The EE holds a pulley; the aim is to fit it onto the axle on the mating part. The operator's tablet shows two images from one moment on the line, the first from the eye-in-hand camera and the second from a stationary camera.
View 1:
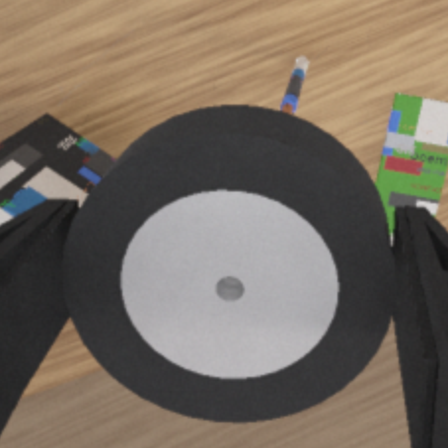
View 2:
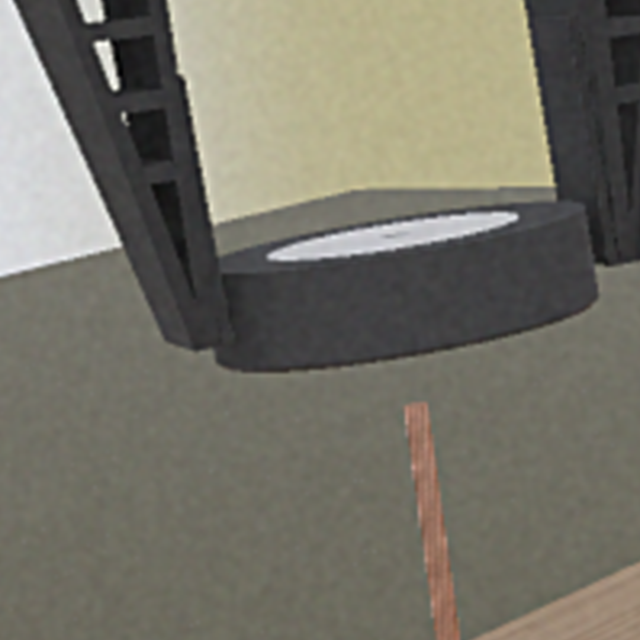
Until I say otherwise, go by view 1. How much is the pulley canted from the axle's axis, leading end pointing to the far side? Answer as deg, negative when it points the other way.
-2
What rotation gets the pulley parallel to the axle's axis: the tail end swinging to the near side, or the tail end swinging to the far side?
near side
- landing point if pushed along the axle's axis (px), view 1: (250, 216)
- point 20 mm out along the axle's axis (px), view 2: (395, 260)
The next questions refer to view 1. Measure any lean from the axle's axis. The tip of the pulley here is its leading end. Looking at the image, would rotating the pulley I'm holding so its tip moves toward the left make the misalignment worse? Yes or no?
Yes
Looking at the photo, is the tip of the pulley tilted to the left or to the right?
To the left.
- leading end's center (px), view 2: (411, 331)
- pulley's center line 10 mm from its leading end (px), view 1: (233, 276)
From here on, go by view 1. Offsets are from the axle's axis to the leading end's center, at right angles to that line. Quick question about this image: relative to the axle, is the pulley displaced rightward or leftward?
It's displaced leftward.
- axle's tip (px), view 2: (415, 404)
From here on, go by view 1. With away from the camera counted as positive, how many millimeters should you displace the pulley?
-2.3 mm
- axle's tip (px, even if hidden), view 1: (257, 207)
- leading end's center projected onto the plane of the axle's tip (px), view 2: (421, 400)
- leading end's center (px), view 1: (242, 242)
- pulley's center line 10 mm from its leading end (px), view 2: (399, 259)
